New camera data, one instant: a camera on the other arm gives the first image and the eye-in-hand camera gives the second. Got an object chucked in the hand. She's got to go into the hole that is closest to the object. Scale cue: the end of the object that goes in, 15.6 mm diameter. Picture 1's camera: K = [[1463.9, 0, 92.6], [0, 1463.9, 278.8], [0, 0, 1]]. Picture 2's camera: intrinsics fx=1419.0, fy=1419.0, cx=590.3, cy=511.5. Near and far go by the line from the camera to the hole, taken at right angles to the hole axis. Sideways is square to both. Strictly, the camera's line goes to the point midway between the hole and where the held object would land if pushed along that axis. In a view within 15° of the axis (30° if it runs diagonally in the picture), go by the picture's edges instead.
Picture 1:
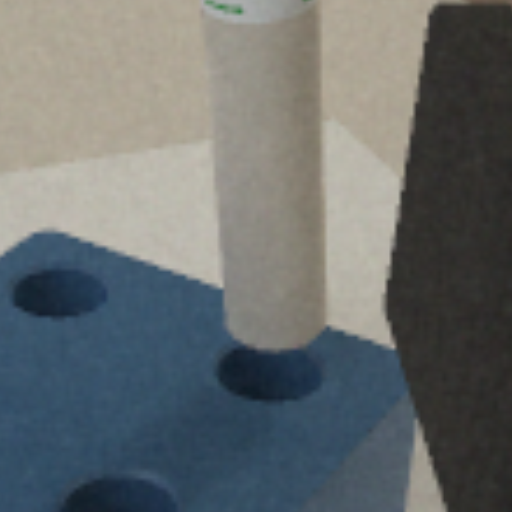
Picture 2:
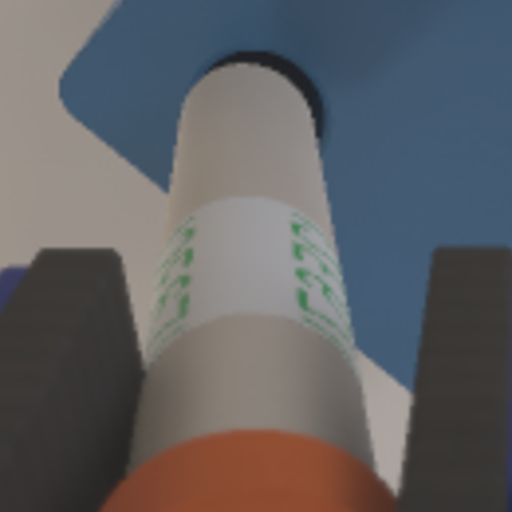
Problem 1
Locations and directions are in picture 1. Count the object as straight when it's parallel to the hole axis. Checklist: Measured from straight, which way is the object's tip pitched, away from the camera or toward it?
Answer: The tip is pitched 6.6° away from the camera.
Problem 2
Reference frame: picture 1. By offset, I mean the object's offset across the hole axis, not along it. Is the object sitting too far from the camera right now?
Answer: No
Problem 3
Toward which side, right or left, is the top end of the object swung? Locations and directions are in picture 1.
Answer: left
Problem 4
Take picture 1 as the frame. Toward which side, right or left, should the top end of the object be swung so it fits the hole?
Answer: right
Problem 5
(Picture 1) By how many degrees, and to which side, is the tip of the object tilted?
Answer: 5.1° to the right
